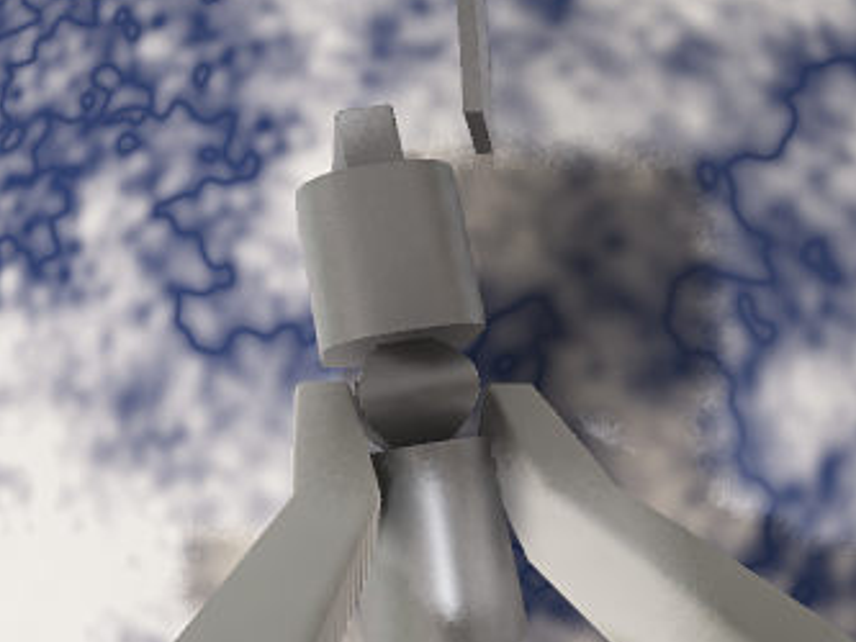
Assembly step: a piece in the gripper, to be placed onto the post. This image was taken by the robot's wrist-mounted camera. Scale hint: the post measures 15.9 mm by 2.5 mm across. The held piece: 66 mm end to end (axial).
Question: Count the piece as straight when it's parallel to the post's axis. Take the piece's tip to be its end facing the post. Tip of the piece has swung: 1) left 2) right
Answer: 1

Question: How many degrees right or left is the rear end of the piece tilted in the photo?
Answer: 11° right.

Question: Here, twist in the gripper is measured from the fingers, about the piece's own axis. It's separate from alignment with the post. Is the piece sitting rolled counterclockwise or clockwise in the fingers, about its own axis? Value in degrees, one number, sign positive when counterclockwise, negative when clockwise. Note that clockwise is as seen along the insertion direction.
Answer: 6

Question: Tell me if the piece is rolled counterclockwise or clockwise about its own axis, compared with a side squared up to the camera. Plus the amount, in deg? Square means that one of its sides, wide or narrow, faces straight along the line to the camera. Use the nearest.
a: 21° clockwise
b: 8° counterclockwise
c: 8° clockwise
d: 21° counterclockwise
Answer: c

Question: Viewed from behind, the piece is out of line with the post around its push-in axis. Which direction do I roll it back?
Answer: Counterclockwise

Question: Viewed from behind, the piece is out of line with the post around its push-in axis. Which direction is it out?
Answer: Clockwise
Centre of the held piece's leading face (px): [359, 138]
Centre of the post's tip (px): [479, 133]
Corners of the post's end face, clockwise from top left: [463, 112], [482, 111], [493, 153], [476, 153]
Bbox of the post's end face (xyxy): [463, 111, 493, 153]
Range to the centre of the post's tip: 11.6 cm
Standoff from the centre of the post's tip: 1 mm
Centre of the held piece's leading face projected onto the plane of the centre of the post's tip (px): [359, 130]
